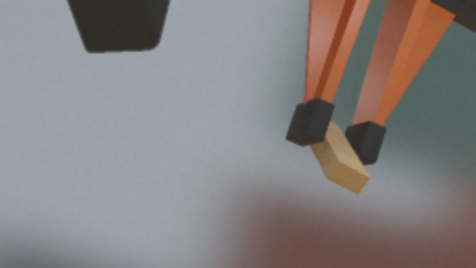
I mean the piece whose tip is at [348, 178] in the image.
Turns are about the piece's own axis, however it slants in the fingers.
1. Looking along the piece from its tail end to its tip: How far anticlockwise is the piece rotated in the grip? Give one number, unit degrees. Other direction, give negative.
+5.9
